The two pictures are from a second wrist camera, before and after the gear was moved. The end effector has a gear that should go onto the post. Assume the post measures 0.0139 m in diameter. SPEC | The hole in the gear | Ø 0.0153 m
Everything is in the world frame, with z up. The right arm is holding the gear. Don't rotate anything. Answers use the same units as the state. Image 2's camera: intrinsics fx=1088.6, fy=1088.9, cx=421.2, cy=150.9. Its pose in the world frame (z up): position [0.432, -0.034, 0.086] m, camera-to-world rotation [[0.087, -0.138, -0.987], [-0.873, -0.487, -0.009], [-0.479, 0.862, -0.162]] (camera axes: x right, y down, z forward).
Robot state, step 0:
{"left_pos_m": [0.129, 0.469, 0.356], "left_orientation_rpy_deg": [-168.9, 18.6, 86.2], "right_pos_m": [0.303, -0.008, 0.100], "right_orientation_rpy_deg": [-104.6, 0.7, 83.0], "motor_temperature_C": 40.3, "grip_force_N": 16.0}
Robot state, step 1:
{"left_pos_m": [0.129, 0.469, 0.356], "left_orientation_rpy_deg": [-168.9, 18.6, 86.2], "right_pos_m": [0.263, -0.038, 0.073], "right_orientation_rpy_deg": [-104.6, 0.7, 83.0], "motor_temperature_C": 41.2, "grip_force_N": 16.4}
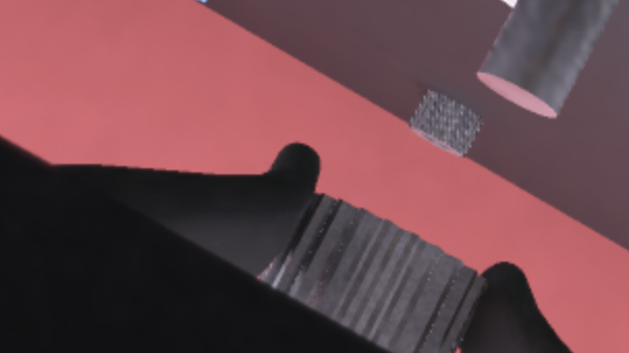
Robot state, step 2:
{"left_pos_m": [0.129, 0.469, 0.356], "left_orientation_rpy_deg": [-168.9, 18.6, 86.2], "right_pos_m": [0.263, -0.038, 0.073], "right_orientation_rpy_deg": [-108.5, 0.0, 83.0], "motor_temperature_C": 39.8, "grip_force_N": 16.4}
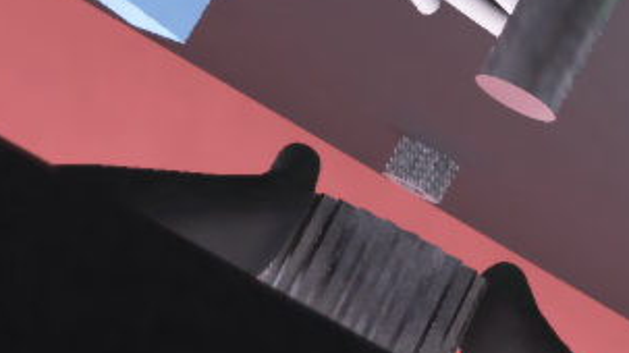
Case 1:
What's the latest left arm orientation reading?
[-168.9, 18.6, 86.2]
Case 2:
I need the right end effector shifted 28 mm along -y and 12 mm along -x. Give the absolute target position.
[0.251, -0.066, 0.073]
